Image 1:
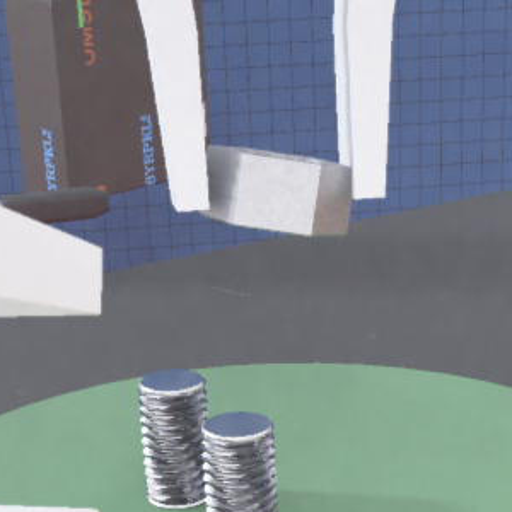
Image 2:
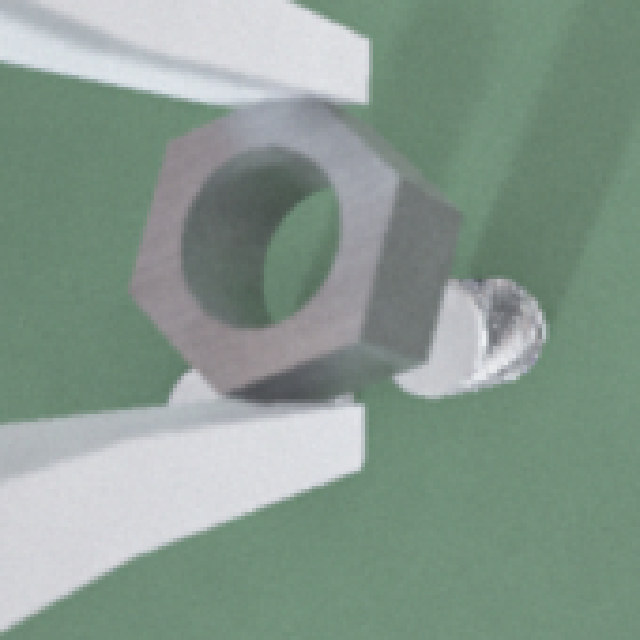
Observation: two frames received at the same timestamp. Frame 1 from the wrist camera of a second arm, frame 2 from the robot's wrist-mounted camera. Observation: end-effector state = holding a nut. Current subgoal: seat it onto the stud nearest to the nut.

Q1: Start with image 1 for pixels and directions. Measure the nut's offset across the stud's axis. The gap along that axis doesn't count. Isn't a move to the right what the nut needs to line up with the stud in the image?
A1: No
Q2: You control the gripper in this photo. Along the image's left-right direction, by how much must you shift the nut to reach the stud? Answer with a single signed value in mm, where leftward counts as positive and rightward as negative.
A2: +6.9 mm
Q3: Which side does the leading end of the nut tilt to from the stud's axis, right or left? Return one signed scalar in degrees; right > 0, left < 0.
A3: -10.5
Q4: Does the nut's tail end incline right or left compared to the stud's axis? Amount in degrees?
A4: right, 10.5 degrees
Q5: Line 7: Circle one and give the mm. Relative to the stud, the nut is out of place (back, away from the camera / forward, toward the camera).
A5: Forward, toward the camera, 3.9 mm
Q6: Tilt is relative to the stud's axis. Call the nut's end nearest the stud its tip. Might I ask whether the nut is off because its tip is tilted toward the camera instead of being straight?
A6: Yes
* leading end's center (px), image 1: (272, 225)
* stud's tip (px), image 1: (237, 424)
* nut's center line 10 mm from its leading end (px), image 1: (282, 157)
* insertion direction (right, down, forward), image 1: [0.03, 0.92, 0.40]
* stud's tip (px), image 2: (428, 337)
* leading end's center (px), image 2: (336, 268)
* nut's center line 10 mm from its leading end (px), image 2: (260, 237)
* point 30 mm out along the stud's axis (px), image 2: (295, 350)
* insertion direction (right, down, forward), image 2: [0.25, -0.01, 0.97]
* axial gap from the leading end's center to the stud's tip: 33.2 mm
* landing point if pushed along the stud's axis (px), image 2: (475, 273)
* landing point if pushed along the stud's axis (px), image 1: (281, 431)
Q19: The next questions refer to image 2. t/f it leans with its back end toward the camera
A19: false
